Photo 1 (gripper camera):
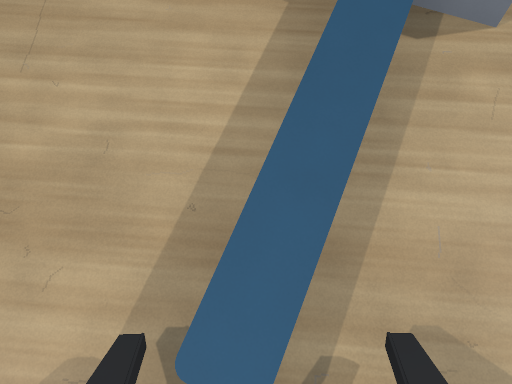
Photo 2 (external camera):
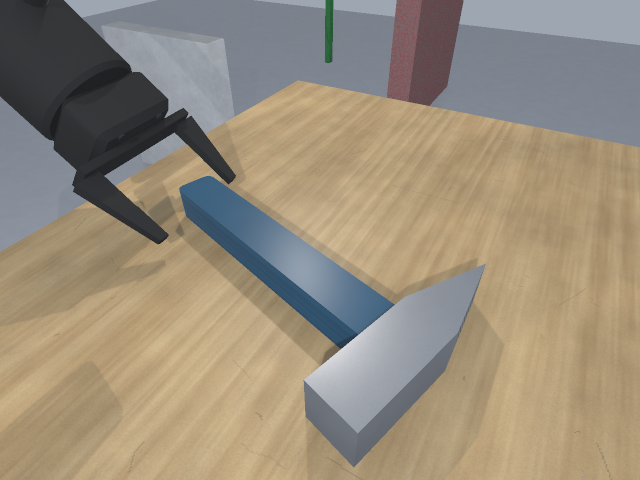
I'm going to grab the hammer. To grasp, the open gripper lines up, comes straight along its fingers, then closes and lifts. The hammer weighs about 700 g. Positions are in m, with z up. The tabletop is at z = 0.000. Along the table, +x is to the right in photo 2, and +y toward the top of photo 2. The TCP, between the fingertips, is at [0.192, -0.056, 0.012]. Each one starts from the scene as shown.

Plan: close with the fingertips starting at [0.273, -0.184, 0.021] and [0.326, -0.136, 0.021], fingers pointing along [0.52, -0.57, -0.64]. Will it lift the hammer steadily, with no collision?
Yes

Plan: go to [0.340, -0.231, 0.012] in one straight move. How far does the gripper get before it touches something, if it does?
About 0.119 m

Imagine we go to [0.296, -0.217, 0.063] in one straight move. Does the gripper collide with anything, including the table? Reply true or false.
false

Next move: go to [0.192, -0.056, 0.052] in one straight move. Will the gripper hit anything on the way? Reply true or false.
false
